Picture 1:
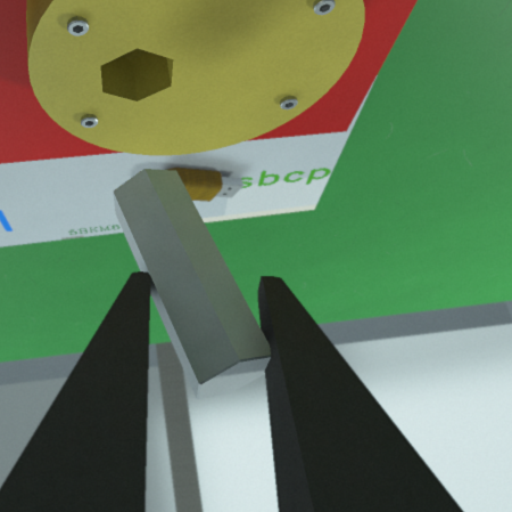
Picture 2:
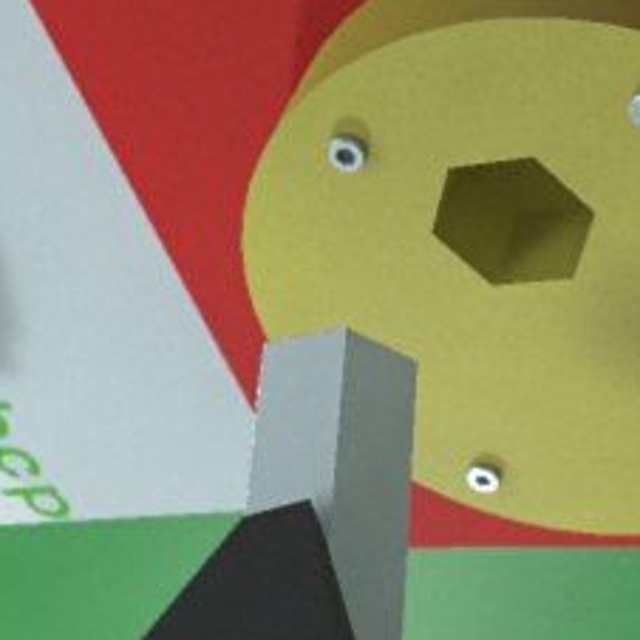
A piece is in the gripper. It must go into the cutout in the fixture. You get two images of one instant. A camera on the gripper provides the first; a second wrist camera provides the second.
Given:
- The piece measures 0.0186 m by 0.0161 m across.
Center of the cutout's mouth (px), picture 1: (137, 76)
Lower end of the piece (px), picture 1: (144, 191)
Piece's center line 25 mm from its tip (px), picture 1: (185, 275)
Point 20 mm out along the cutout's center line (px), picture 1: (146, 146)
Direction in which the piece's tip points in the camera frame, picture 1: [-0.35, -0.77, 0.54]
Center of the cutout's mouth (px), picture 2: (511, 224)
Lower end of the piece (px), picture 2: (336, 373)
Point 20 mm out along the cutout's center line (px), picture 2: (467, 345)
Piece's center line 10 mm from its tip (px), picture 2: (329, 454)
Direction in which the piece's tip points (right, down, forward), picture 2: [0.08, -0.88, 0.46]
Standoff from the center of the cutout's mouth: 2.38 cm
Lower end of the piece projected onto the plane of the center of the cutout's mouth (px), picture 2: (397, 232)
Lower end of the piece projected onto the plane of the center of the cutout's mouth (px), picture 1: (134, 111)

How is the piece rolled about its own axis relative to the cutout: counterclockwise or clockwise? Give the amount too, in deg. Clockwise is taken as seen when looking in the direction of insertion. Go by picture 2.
0.0 deg

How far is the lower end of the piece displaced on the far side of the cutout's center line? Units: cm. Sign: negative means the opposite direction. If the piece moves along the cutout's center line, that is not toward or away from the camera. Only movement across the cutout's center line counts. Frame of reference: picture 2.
+0.73

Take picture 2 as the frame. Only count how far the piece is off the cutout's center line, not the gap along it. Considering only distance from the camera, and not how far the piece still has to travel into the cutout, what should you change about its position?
Move it closer to the camera

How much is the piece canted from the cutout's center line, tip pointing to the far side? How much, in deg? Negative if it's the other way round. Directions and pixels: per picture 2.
-7.5

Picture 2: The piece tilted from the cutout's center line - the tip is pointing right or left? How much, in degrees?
15.1 deg left

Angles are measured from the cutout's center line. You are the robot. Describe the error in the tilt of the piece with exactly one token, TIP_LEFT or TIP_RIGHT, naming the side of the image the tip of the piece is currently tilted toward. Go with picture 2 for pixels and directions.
TIP_LEFT

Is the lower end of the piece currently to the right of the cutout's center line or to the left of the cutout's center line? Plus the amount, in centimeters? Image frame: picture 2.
1.18 cm left

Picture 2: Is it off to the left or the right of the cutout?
left

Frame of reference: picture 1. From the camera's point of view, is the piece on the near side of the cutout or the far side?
The far side.

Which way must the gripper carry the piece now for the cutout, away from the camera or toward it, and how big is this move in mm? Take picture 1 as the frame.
Toward the camera, 13.8 mm.
